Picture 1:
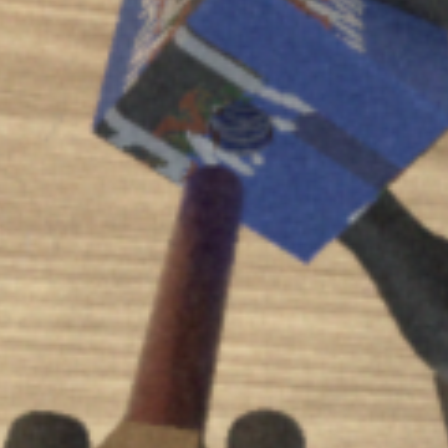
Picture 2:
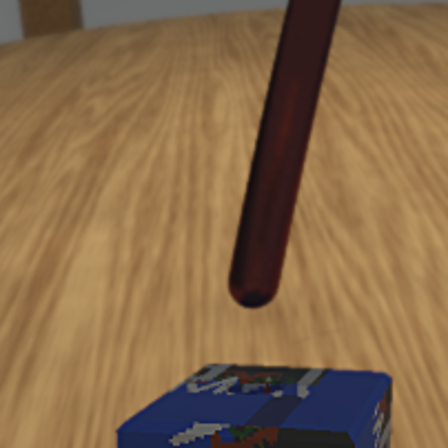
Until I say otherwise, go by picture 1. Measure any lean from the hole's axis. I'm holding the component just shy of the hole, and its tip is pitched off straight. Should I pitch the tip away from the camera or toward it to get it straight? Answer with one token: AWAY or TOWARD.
TOWARD
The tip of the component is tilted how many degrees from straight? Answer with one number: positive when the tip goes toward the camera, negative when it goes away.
-12.2°
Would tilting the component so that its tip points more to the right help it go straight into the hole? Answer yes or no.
no
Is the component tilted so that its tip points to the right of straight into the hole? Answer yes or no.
yes
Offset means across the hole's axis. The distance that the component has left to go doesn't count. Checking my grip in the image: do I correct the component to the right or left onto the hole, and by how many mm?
Right, 1.7 mm
